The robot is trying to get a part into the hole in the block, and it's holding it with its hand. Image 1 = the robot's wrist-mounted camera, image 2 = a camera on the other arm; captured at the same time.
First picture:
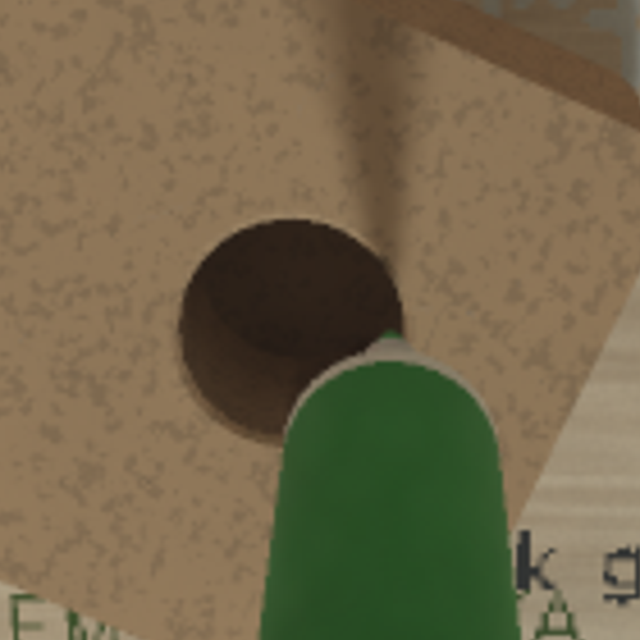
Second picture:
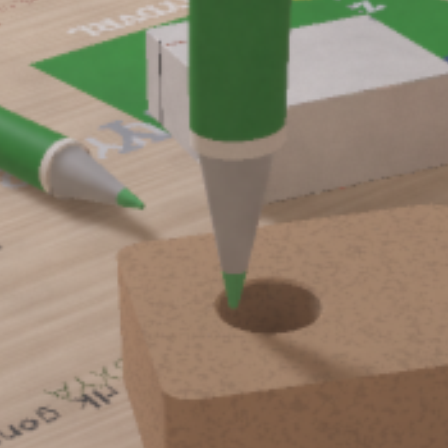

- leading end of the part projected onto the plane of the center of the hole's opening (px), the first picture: (391, 331)
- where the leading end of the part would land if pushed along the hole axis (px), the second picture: (233, 319)
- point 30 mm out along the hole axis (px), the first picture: (279, 425)
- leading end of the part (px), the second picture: (233, 306)

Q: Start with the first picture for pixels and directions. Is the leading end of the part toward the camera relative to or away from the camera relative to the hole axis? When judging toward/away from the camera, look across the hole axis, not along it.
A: toward

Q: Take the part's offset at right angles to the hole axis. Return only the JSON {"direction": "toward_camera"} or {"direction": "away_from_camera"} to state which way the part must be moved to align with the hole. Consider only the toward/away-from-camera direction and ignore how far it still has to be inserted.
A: {"direction": "away_from_camera"}
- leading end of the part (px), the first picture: (391, 340)
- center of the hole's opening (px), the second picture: (269, 304)
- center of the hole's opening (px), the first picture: (291, 332)
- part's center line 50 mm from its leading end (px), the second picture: (238, 58)
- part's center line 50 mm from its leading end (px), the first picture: (390, 514)
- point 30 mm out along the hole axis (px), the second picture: (275, 167)
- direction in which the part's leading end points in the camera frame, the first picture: [0.01, -0.37, 0.93]

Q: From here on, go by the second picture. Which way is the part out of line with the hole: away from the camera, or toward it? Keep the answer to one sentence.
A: It is out of line toward the camera.

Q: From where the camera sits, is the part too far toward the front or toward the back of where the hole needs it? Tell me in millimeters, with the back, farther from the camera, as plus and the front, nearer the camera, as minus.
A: -6 mm
